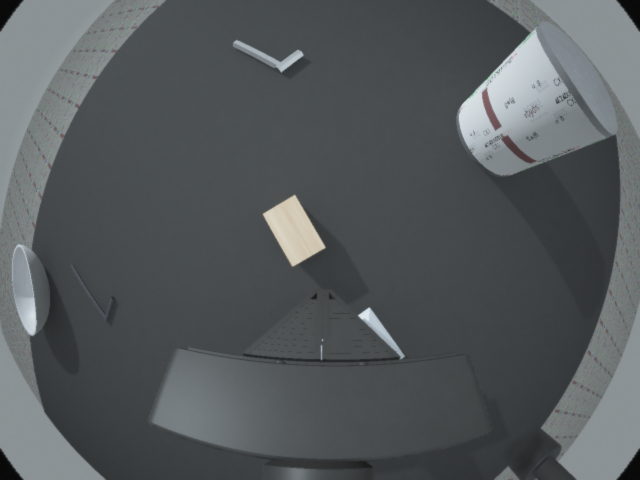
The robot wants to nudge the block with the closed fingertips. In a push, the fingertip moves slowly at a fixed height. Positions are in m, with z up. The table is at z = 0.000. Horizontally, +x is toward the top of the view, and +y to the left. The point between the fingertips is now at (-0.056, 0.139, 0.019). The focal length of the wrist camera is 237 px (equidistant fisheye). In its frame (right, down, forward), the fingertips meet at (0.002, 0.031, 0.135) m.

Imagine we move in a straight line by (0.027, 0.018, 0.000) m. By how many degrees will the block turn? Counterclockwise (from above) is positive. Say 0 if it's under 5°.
-22

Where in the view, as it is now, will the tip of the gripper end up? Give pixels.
(291, 247)

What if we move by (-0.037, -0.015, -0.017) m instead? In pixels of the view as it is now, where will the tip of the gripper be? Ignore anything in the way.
(345, 340)

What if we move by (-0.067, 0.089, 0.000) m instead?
(198, 376)

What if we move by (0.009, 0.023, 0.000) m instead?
(283, 277)

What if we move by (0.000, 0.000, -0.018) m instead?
(323, 287)
